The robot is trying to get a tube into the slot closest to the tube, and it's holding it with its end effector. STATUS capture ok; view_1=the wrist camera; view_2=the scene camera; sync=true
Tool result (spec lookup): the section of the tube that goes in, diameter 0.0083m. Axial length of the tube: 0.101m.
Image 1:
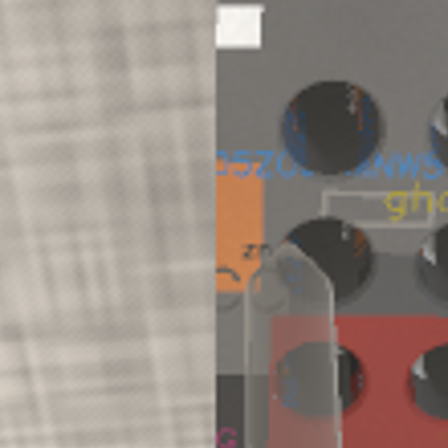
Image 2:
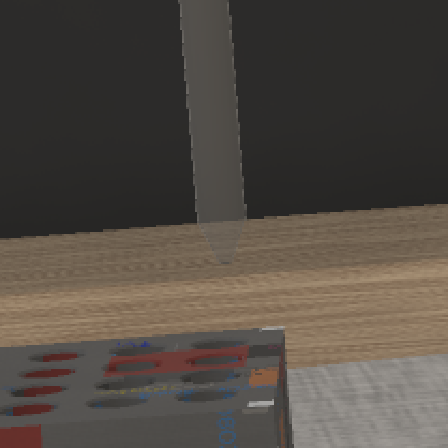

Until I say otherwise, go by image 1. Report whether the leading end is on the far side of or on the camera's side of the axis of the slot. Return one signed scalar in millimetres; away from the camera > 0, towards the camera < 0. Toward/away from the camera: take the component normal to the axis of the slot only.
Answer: -0.3
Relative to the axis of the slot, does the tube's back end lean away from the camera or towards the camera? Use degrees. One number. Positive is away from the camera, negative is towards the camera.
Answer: 0
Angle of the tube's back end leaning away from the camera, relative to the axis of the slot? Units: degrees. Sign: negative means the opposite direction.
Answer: 0
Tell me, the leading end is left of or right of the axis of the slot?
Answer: left
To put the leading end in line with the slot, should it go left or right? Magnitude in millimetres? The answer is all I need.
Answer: right, 4.9 mm
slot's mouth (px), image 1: (331, 131)
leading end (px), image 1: (287, 252)
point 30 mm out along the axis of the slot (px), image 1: (341, 297)
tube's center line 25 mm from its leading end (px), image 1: (292, 410)
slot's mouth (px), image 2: (207, 394)
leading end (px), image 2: (225, 262)
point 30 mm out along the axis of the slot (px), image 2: (192, 220)
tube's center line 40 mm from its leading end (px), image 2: (206, 28)
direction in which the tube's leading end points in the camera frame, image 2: [0.07, 0.99, 0.10]
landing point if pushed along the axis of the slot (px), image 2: (235, 392)
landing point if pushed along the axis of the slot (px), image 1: (283, 131)
